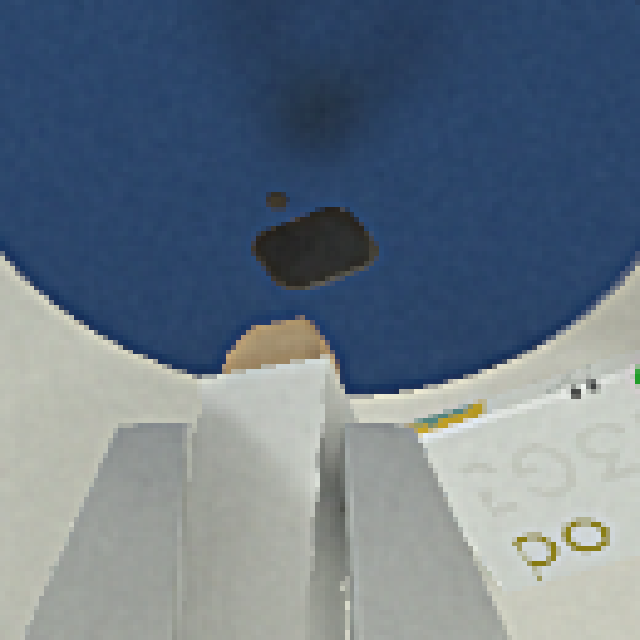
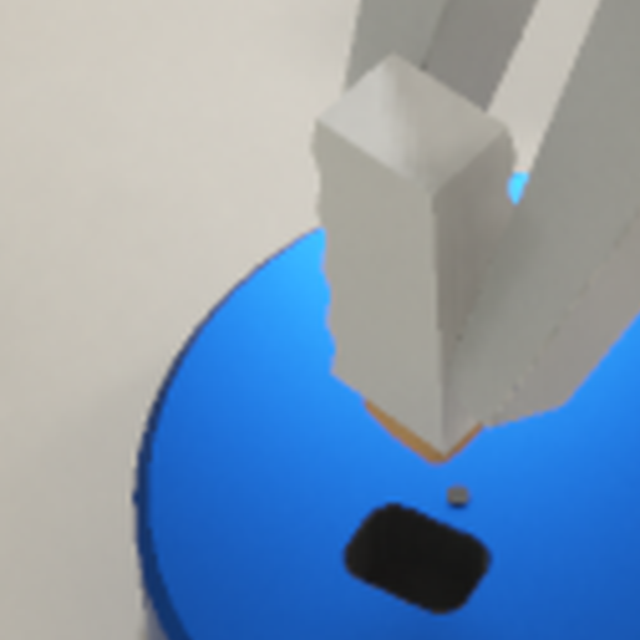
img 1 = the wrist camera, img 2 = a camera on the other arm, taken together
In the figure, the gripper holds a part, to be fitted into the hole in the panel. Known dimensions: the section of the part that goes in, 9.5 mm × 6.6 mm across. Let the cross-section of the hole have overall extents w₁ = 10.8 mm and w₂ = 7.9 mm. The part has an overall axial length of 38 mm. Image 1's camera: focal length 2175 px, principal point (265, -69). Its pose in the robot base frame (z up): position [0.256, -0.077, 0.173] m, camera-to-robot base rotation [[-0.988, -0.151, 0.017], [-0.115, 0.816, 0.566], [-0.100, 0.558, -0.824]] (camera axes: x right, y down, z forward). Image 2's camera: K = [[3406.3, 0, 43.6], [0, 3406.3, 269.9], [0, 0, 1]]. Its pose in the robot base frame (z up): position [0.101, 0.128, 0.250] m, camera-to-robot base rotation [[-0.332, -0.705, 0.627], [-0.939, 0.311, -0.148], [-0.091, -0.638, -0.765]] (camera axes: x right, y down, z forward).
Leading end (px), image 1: (285, 338)
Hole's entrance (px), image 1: (314, 249)
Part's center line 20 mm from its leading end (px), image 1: (268, 517)
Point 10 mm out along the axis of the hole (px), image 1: (306, 323)
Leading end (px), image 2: (427, 433)
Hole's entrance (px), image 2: (416, 558)
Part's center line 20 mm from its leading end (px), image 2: (419, 280)
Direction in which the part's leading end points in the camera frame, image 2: [0.12, 0.61, 0.78]
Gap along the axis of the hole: 14.0 mm
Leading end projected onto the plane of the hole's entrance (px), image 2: (428, 535)
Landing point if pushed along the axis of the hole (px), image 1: (299, 233)
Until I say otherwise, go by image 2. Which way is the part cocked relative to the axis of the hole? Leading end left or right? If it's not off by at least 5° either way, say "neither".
neither
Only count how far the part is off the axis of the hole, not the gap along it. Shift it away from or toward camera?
Toward
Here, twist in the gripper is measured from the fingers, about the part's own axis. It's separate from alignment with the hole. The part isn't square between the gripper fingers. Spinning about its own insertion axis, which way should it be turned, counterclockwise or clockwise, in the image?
clockwise
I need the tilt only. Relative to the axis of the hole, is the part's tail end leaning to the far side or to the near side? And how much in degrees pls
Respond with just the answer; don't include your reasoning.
2° to the near side
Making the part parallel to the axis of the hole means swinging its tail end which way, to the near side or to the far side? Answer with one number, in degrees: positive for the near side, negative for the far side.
-2
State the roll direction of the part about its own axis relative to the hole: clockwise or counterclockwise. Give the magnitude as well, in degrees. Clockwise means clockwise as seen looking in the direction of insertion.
13° clockwise
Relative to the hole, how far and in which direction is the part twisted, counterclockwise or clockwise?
It's twisted 13° clockwise.
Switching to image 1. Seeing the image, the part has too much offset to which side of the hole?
The left
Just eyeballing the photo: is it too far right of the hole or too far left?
It's too far left.
